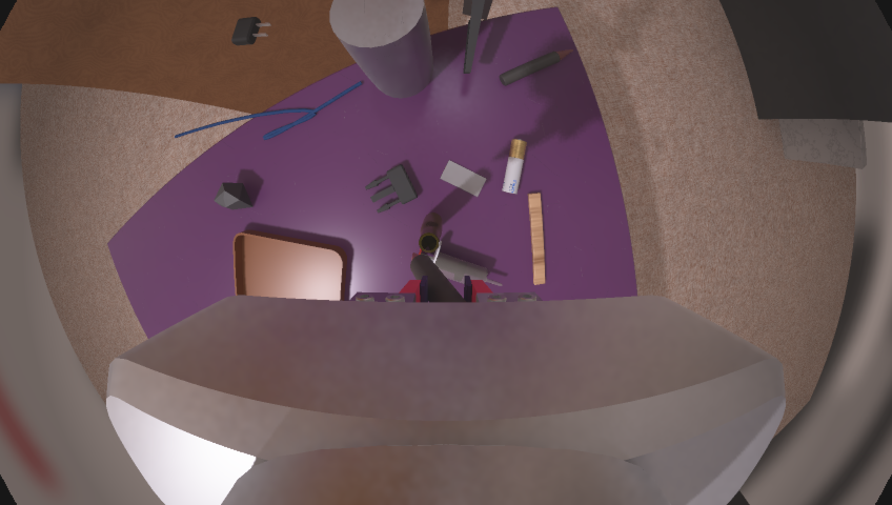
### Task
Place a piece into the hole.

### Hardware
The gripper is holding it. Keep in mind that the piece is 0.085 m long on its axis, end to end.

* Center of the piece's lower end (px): (413, 254)
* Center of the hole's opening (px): (428, 243)
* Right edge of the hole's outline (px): (436, 242)
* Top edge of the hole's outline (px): (428, 235)
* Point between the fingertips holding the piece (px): (445, 295)
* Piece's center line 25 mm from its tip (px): (423, 267)
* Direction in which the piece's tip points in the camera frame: [-0.29, -0.28, 0.91]
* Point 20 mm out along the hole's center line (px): (427, 250)
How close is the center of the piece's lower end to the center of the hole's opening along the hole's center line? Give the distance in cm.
Can't tell exactly from nearly end-on: probably 1.90 to 4.10 cm. A side view would help.
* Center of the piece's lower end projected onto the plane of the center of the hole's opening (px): (417, 243)
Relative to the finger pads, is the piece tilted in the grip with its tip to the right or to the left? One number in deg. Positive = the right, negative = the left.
-17
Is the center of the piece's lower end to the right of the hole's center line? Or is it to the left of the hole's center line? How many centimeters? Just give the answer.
0.79 cm left
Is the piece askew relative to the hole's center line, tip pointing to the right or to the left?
Left
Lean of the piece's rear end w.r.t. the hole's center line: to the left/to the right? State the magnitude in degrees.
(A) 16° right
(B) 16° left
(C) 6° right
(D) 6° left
A
